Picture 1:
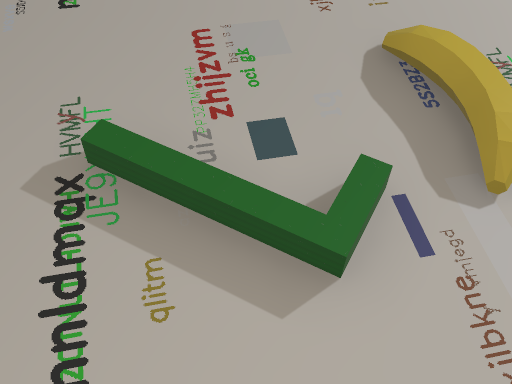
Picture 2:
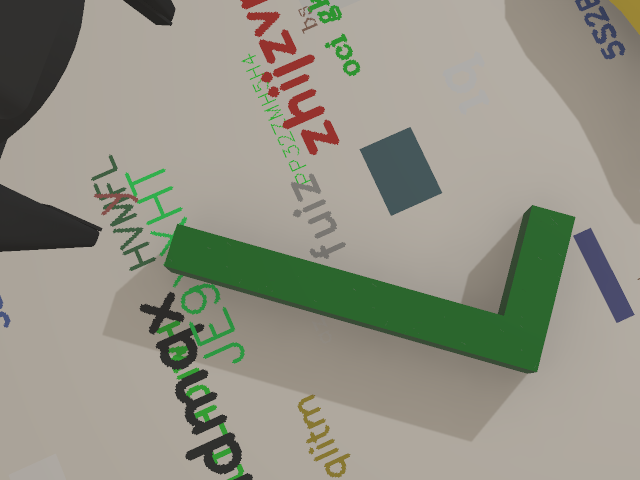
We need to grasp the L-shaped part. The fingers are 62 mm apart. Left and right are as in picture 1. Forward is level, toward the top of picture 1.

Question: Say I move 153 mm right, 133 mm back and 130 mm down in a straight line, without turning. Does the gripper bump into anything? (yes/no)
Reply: no
